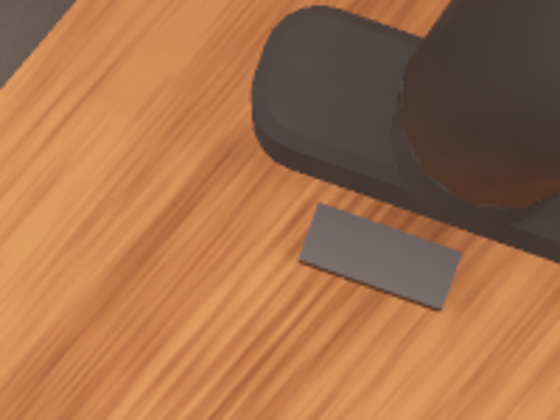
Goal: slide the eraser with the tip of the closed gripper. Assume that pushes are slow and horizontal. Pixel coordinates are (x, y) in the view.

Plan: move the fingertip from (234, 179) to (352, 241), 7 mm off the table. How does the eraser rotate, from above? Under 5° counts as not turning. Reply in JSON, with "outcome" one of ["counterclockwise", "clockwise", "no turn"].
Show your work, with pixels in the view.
In the view, it goes mostly right.
The center of mass is at (379, 257).
The push's line passes through the center of mass.
Pushing right, through the center of mass, slides it with almost no turn.
Answer: {"outcome": "no turn"}
